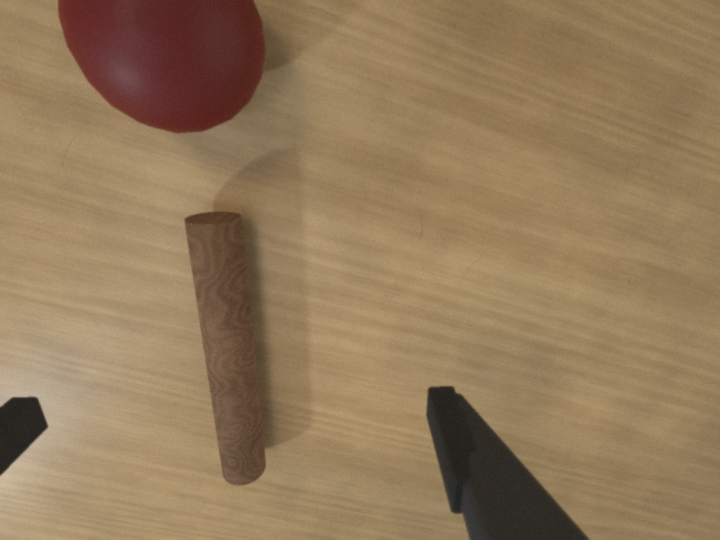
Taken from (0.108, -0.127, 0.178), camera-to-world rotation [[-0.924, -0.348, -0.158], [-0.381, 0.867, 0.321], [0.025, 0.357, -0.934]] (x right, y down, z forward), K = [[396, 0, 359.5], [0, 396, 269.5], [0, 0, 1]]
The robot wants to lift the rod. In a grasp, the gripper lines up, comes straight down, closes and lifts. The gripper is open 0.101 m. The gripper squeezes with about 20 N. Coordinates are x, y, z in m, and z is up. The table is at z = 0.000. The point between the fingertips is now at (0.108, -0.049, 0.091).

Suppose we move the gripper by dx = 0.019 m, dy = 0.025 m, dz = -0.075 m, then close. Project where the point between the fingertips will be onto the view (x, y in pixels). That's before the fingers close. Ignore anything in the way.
(223, 324)

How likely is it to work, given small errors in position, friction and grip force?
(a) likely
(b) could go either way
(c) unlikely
b

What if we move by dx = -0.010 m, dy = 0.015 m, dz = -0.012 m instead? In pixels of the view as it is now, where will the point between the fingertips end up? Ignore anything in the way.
(264, 426)

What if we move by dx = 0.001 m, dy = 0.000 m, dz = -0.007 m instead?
(241, 389)
